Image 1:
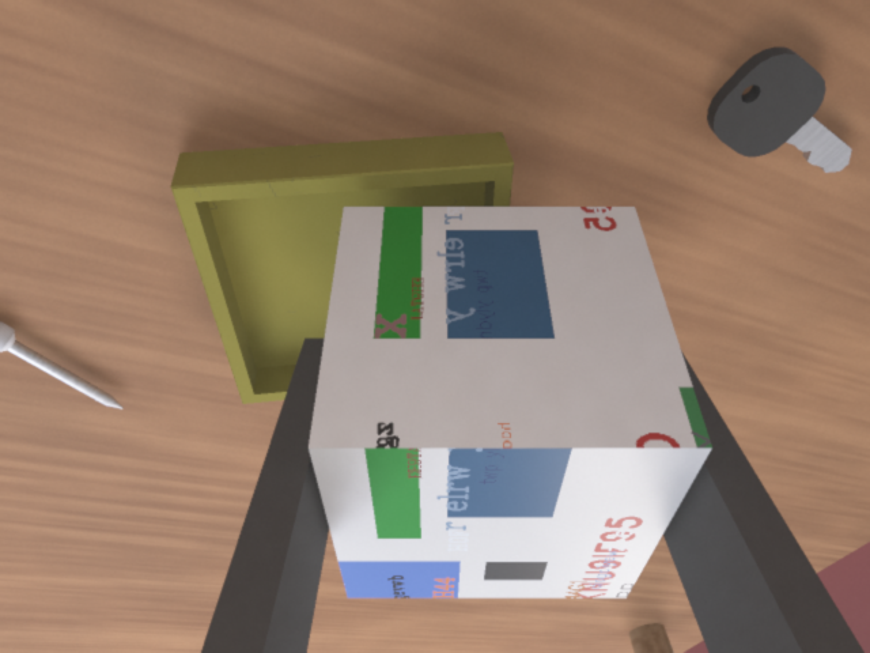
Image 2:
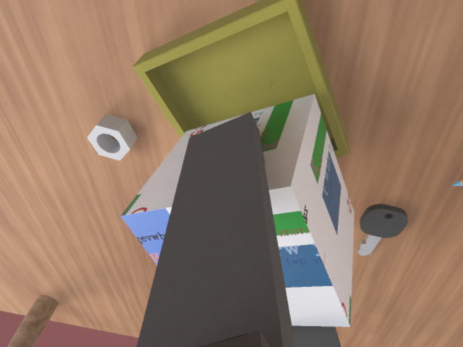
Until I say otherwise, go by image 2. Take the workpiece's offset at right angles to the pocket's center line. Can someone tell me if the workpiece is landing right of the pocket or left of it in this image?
It's landing right of it.

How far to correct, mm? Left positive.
16.5 mm

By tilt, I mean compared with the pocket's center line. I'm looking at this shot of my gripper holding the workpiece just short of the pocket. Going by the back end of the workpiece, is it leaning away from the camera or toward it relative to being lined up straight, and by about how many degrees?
Toward the camera, 4°

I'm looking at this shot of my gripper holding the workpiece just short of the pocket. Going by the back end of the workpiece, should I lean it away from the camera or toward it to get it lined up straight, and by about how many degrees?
Away from the camera, 4°

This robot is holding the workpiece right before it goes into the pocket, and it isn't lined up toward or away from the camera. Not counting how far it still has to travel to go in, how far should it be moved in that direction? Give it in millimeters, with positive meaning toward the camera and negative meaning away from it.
+22.0 mm

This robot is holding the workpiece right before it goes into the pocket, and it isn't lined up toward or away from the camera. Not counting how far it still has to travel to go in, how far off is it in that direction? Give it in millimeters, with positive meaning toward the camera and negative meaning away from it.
-22.0 mm

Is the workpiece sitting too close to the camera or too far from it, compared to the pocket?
Too far

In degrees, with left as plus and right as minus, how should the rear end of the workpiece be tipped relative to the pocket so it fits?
-6°

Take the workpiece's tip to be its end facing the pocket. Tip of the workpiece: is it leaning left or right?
Right.
